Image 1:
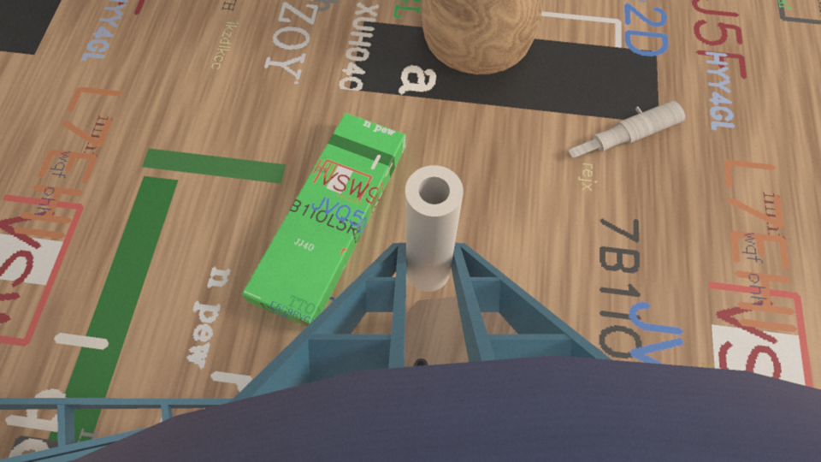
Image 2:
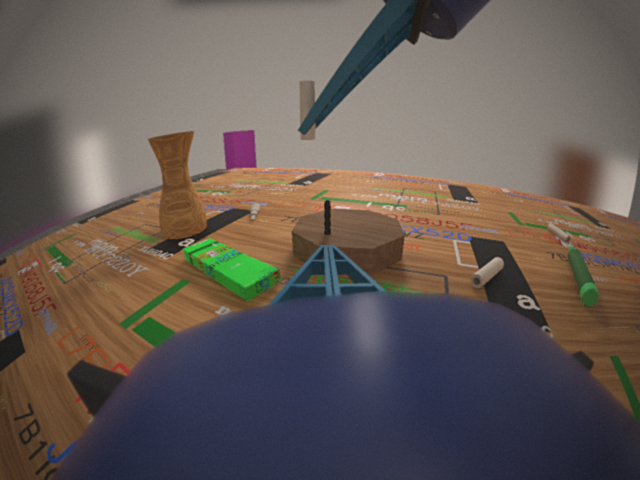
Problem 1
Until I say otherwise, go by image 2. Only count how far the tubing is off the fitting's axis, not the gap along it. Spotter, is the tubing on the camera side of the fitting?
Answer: No
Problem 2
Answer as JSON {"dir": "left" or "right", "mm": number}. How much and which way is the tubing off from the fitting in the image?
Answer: {"dir": "left", "mm": 13.4}
